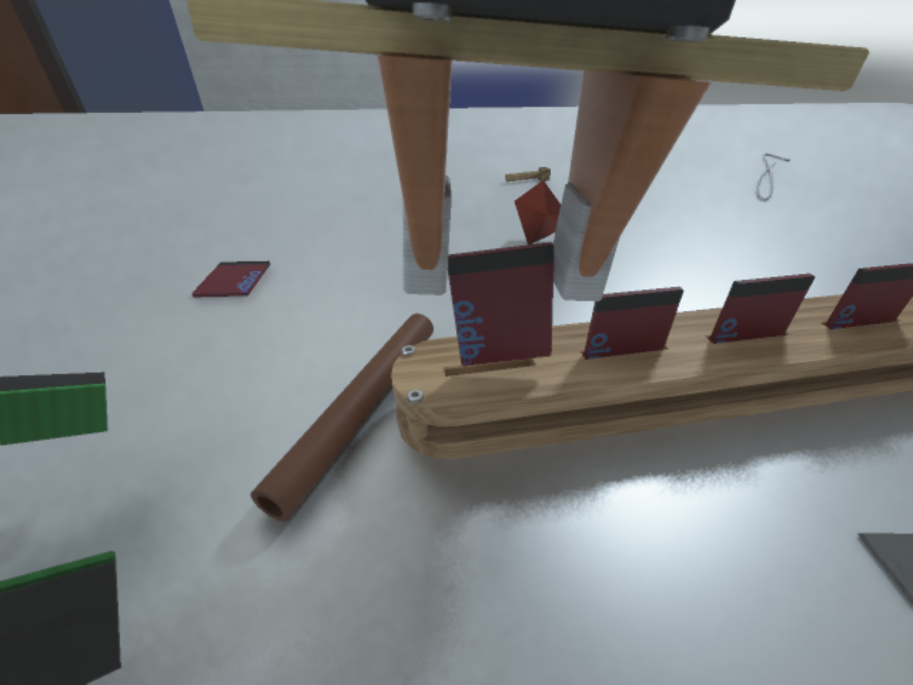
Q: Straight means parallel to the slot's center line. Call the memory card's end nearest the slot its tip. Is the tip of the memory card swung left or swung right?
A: It's swung right.
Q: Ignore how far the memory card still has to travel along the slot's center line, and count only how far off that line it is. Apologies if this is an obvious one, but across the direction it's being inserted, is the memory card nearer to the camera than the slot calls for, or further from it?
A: nearer
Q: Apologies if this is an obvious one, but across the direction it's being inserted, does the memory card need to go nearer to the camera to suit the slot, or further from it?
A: further
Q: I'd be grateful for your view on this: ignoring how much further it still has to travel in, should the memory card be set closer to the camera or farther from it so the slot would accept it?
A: farther
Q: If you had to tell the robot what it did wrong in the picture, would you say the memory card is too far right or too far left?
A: I'd say it's too far right.
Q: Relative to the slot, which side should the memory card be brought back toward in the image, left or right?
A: Left
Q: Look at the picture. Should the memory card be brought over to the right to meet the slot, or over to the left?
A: left
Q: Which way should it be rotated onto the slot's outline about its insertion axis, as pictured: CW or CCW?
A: CCW
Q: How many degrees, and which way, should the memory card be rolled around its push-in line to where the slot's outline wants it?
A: 8° counterclockwise.
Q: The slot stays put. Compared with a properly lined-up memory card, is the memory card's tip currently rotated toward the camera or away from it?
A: The tip is rotated 3° away from the camera.
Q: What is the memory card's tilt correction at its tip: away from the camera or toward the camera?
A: The tip needs 3° toward the camera.
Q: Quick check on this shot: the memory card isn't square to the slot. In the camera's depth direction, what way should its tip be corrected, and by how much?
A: Toward the camera, 3°
